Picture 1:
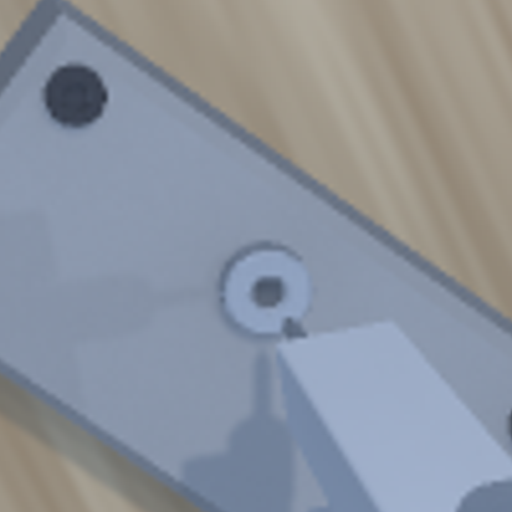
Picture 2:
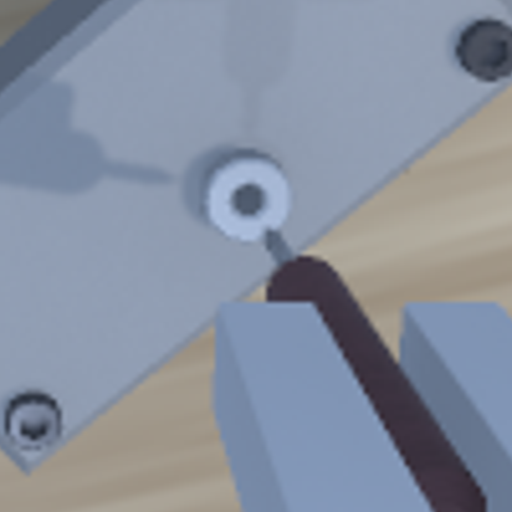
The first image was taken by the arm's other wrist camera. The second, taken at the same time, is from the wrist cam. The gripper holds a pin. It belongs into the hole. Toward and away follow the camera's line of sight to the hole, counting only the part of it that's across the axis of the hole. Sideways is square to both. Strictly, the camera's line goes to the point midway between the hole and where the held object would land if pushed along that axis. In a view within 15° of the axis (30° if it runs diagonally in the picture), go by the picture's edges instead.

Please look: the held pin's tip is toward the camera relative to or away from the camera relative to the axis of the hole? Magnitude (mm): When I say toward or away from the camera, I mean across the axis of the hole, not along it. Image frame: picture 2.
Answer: 0.1 mm away
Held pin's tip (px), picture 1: [285, 317]
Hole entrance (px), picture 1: [269, 294]
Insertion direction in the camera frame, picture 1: [0.01, -0.23, 0.97]
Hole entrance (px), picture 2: [249, 201]
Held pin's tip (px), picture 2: [265, 227]
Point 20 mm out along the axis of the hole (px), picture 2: [297, 285]
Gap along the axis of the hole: 6.6 mm
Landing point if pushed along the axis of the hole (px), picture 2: [251, 202]
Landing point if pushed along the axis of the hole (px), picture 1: [270, 292]
